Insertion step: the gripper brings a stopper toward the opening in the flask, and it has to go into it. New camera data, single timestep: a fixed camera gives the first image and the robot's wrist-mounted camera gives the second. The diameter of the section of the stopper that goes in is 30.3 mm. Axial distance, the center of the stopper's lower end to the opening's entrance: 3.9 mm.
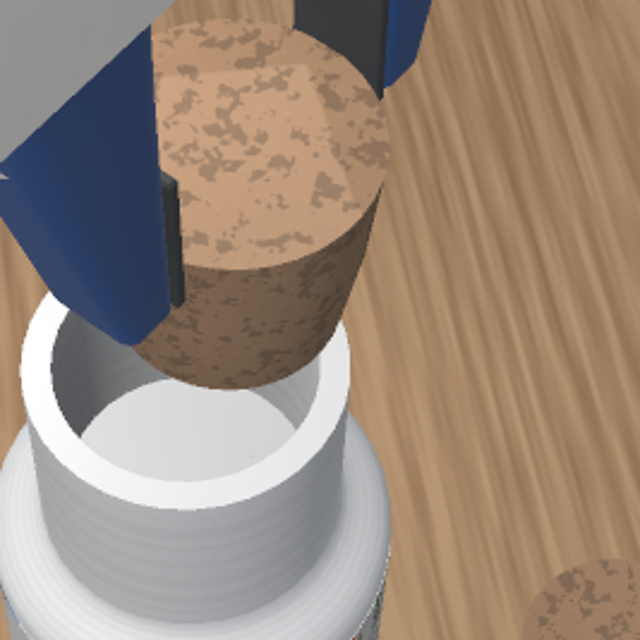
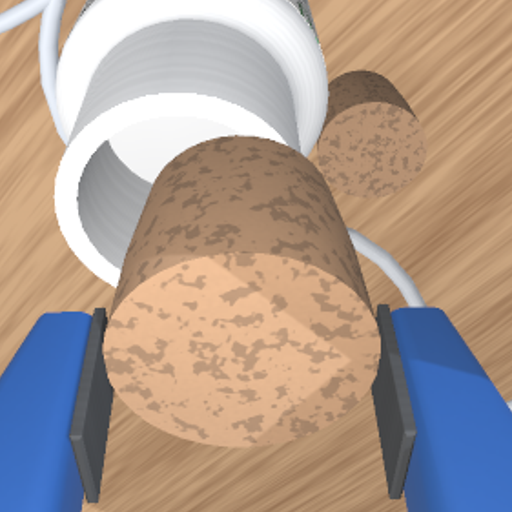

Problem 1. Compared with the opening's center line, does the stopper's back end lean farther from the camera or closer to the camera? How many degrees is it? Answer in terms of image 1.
Closer, 0.9 deg

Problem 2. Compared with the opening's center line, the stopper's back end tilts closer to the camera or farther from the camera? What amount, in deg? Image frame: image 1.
Closer, 0.9 deg

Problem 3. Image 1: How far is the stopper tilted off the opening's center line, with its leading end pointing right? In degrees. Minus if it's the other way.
-1.1

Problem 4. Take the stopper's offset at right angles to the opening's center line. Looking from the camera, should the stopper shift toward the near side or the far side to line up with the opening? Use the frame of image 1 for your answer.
Near side

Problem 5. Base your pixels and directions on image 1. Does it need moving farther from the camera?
No.

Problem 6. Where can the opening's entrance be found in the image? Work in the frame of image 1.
[185, 362]

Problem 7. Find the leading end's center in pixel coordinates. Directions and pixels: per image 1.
[227, 289]

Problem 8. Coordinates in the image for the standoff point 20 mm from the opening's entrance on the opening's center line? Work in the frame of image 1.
[181, 263]

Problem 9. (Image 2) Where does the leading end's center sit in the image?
[240, 216]

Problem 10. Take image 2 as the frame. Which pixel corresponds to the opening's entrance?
[179, 207]

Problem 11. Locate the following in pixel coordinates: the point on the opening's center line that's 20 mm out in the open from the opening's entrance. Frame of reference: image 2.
[171, 295]

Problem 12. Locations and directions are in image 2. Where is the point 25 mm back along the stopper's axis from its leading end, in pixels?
[241, 340]

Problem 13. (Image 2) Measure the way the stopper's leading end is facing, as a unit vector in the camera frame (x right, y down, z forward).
[0.00, -0.72, 0.69]

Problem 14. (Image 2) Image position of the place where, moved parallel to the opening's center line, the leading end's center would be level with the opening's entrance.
[239, 201]

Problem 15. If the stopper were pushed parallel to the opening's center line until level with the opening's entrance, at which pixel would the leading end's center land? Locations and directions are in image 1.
[227, 307]
